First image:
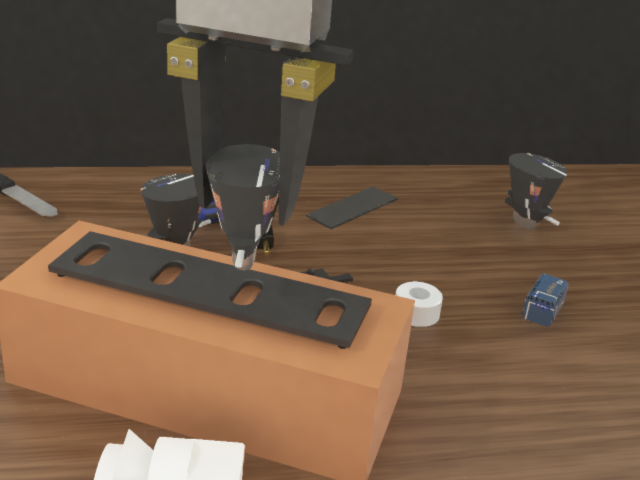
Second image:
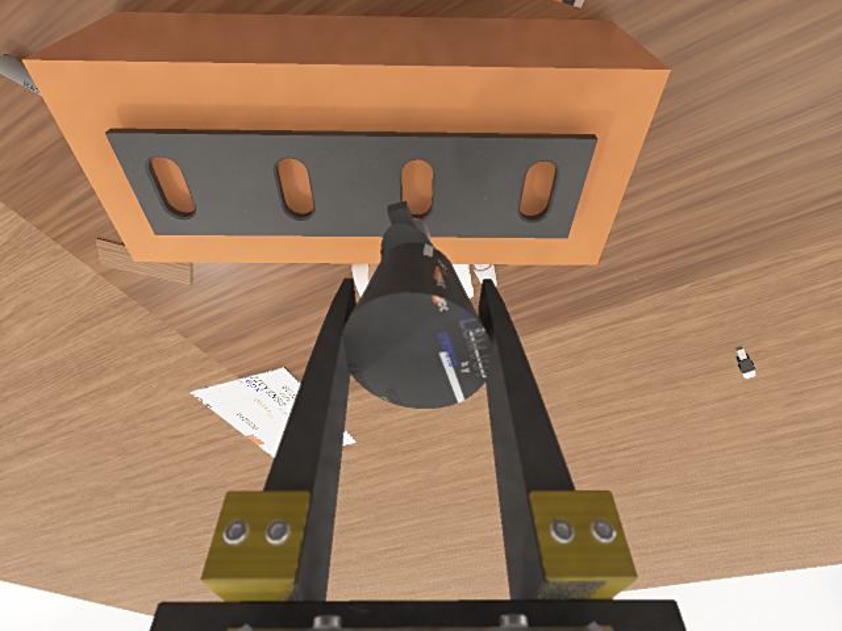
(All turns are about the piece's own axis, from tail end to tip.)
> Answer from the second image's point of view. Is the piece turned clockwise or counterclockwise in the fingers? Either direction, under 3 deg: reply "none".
Counterclockwise
